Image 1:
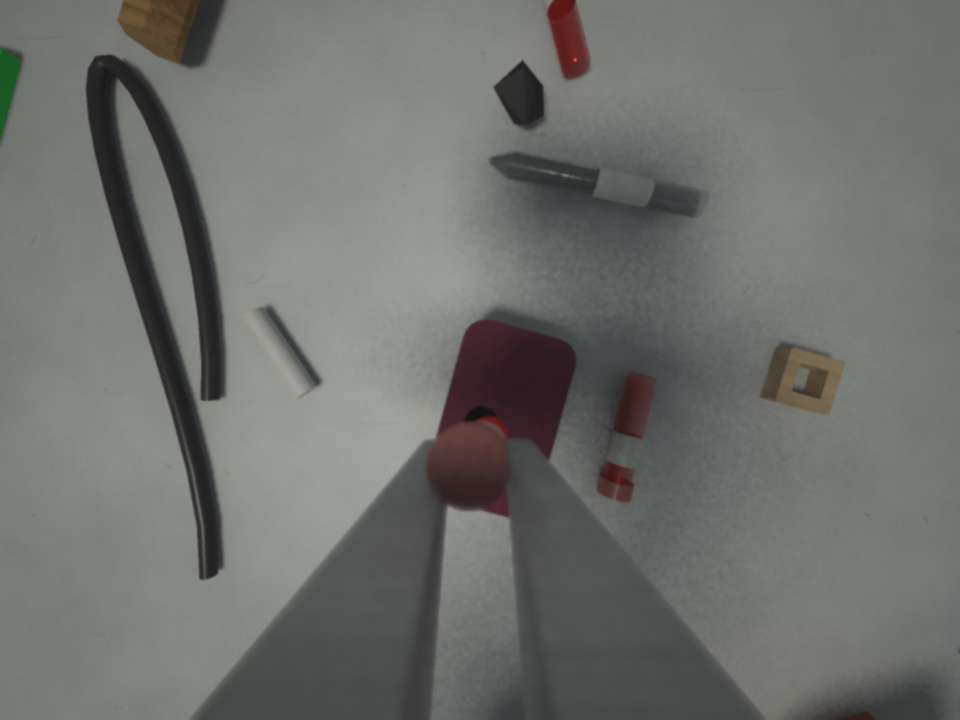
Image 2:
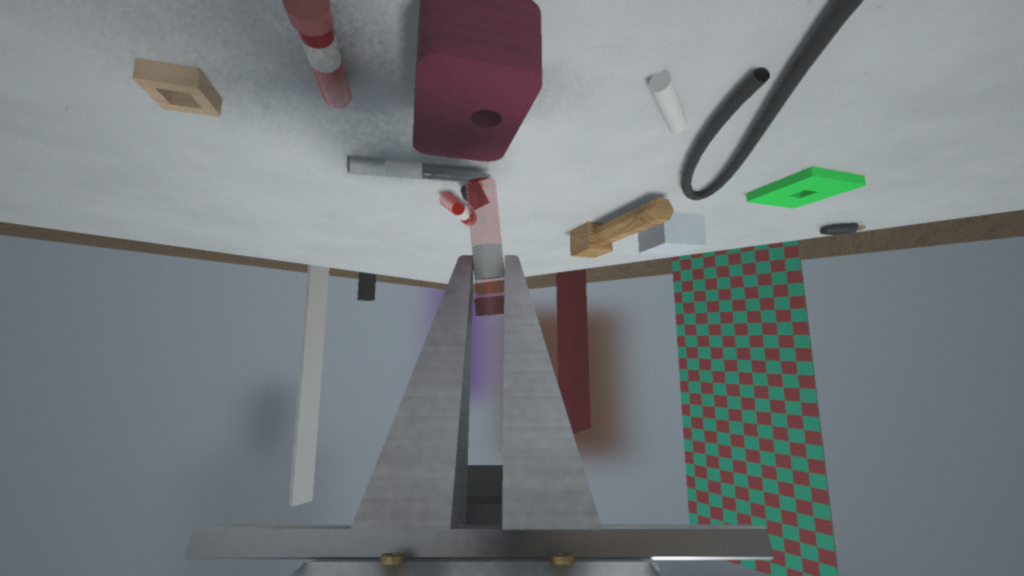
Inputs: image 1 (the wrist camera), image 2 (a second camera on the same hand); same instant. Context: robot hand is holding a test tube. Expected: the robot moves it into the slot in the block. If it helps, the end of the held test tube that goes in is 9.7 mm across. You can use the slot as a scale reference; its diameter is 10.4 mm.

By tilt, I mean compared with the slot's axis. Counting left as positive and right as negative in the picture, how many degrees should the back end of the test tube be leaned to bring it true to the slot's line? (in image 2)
6°
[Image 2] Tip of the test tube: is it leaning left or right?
Left.
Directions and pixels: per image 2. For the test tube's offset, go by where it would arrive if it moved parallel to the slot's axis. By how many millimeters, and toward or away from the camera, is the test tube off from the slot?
1.0 mm away from the camera.
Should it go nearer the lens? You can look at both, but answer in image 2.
Yes
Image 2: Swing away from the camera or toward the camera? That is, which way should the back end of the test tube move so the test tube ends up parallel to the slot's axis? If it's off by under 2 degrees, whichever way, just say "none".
Toward
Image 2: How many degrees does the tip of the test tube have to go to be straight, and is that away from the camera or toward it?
7°, away from the camera
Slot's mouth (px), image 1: [481, 423]
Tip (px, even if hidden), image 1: [488, 435]
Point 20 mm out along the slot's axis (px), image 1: [482, 438]
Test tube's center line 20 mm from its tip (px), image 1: [481, 446]
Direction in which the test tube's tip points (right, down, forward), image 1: [0.10, 0.09, 0.99]
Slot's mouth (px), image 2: [486, 118]
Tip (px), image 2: [480, 181]
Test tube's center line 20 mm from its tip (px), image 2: [486, 243]
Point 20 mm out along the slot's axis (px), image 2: [485, 176]
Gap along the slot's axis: 21.3 mm
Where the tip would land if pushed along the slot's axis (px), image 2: [481, 120]
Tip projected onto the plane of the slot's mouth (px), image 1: [486, 420]
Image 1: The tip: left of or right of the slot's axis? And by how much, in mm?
Right, 1.6 mm
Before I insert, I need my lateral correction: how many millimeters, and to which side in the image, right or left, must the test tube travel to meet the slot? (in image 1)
1.6 mm, left
